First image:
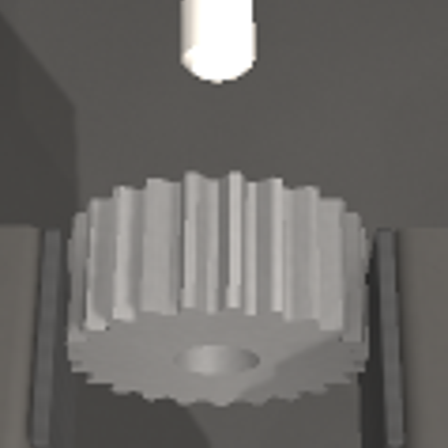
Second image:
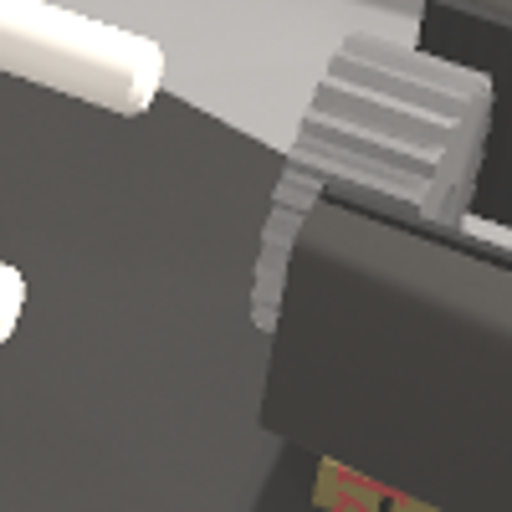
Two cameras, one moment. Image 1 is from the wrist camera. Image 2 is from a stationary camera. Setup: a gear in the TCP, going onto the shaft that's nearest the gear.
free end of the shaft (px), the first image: (217, 68)
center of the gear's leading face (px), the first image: (218, 234)
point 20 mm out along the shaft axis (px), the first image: (216, 324)
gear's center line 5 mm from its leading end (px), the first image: (217, 299)
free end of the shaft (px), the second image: (152, 83)
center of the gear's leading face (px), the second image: (308, 178)
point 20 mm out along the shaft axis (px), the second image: (426, 182)
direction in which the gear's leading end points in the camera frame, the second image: [-0.87, -0.28, 0.40]
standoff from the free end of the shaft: 12.0 mm
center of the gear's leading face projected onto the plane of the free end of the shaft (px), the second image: (147, 120)
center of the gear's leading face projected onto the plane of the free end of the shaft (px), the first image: (219, 90)

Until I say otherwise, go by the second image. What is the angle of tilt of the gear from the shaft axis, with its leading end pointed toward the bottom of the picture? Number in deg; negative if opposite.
0

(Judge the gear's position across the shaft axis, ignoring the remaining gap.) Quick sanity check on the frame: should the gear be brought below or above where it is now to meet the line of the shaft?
Above

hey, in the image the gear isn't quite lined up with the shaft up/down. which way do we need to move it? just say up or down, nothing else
up

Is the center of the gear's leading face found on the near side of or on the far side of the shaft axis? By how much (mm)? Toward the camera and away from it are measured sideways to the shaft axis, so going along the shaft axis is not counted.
2.5 mm to the far side

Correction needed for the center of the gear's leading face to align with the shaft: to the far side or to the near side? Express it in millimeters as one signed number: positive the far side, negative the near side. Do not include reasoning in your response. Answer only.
-2.5

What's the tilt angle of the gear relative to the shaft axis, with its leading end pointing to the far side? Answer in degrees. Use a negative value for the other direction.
1
